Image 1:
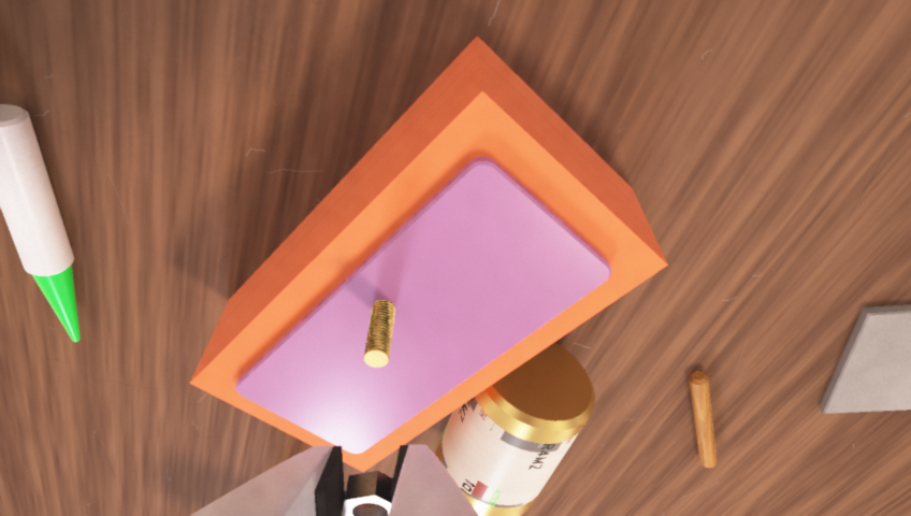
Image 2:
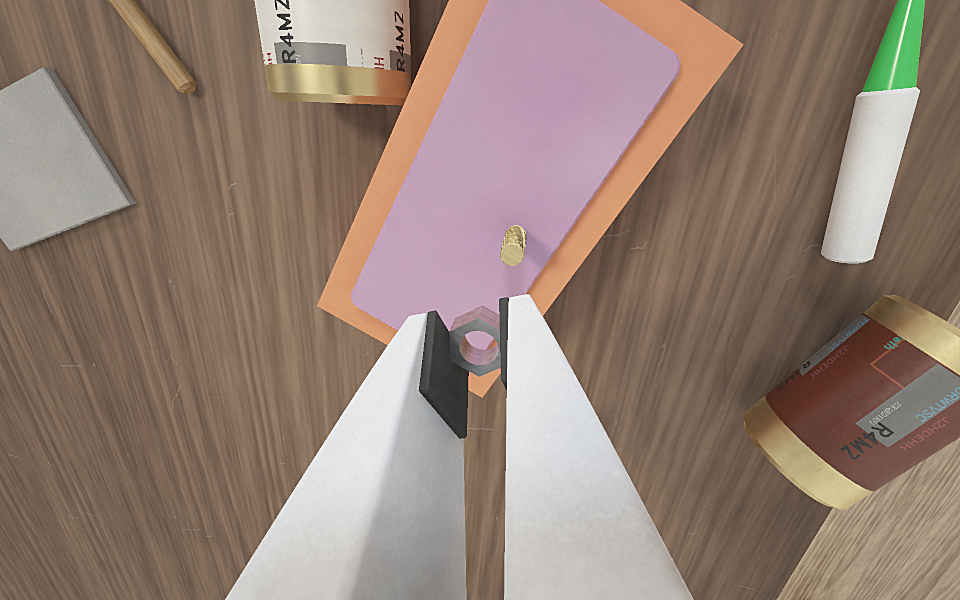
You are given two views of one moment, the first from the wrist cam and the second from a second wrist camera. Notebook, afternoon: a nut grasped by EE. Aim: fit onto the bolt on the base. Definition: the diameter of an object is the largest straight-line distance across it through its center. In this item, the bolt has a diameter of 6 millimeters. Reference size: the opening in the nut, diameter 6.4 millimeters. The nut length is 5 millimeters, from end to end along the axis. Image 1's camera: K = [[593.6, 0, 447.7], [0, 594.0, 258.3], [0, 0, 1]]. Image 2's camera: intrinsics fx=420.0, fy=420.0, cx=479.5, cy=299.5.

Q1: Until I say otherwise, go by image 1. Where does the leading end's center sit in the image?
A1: (373,486)
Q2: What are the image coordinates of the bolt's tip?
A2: (376,359)
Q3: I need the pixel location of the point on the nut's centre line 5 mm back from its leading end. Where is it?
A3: (370,512)
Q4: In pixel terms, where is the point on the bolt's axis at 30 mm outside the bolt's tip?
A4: (359,476)
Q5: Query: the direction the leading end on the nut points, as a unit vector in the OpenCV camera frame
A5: [0.01, -0.60, 0.80]
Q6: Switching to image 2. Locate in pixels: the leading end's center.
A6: (482,333)
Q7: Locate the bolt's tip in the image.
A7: (511,254)
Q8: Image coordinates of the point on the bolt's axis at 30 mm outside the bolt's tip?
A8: (500,307)
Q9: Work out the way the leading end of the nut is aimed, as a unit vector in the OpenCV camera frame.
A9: [0.14, -0.41, 0.90]
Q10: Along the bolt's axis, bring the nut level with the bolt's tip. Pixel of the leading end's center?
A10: (500,267)
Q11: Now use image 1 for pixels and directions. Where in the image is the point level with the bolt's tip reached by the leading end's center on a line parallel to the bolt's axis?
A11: (389,351)
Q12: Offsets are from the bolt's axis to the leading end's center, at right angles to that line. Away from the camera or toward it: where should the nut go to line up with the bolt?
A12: Away from it
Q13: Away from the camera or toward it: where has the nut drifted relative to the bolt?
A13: Toward it
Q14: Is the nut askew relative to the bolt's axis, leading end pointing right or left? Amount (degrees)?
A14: 0°
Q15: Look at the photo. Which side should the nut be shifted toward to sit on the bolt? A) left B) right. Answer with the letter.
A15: A
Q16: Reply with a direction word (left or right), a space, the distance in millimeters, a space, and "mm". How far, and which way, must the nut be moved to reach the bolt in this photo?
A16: left 3 mm
